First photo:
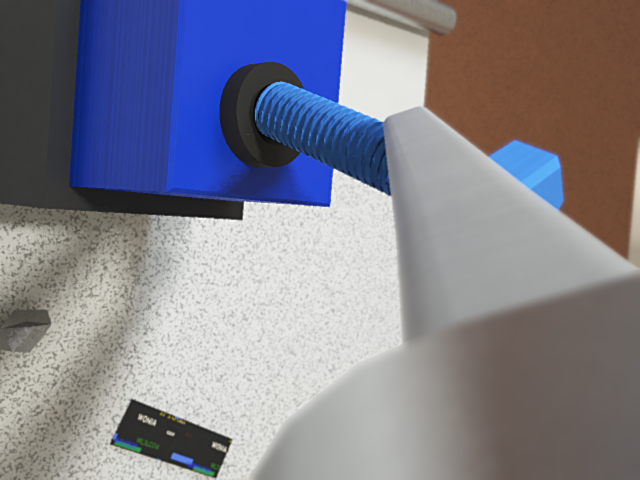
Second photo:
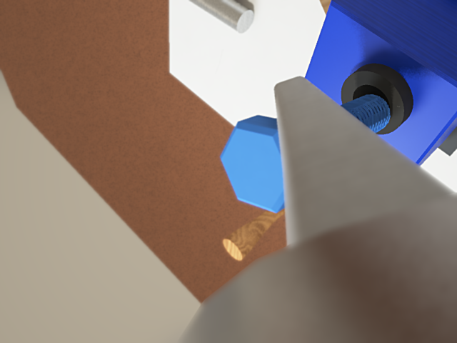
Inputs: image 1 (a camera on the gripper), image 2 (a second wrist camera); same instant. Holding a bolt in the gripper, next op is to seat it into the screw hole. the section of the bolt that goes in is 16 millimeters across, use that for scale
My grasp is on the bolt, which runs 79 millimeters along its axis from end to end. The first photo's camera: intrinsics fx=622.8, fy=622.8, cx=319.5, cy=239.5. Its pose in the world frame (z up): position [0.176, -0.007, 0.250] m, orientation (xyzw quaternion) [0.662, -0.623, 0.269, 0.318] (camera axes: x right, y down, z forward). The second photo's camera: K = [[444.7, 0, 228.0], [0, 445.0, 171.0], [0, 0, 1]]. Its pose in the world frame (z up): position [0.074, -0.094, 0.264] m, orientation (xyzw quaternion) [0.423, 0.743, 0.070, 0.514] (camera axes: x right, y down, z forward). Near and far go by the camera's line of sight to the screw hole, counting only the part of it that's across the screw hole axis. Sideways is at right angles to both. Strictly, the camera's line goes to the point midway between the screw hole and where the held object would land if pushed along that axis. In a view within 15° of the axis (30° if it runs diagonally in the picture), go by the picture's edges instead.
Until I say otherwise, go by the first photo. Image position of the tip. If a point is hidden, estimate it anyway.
(274, 108)
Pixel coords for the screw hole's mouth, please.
(275, 115)
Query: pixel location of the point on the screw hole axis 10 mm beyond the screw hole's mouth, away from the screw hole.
(301, 113)
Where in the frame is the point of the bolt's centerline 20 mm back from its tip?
(326, 131)
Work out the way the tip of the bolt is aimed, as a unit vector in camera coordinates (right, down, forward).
[-0.71, -0.42, 0.57]
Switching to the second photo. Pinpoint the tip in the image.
(372, 113)
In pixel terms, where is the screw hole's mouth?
(370, 103)
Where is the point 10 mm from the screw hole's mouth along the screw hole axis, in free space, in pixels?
(357, 115)
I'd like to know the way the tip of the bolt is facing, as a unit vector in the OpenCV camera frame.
[0.65, -0.29, 0.70]
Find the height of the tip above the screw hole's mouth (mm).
3 mm
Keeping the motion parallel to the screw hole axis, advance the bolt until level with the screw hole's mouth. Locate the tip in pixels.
(375, 109)
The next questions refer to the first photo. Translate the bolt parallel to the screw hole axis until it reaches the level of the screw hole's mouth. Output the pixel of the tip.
(268, 109)
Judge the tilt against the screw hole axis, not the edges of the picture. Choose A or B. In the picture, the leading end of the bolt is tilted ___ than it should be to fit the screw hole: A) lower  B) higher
B
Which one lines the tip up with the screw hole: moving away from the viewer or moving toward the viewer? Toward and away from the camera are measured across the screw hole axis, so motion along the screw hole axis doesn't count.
Away
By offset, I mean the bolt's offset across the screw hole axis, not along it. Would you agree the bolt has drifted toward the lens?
Yes
